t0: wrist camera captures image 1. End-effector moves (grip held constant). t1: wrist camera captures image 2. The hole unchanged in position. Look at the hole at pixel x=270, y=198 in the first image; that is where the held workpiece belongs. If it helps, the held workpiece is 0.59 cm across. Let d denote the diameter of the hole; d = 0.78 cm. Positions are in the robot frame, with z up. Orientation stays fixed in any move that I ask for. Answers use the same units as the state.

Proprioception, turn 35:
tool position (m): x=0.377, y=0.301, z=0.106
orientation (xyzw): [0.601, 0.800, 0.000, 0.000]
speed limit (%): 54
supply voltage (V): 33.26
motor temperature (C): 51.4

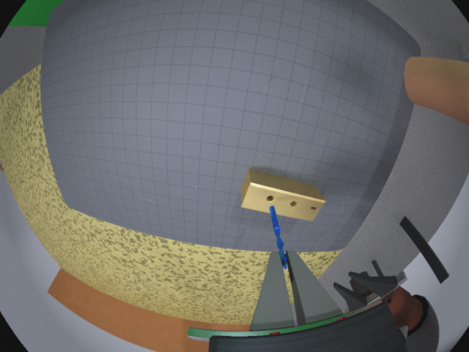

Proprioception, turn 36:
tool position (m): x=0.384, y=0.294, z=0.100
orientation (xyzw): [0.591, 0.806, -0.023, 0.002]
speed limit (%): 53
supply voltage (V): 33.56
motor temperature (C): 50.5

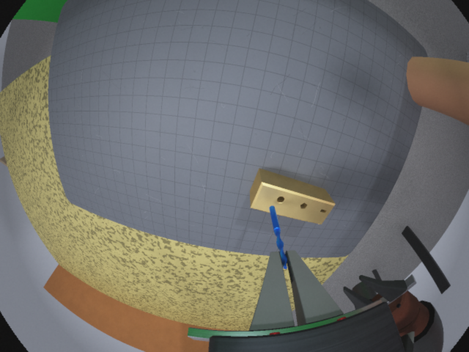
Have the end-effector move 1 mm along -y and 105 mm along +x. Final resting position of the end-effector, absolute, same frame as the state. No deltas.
x=0.489, y=0.293, z=0.100
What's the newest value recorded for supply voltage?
33.56 V
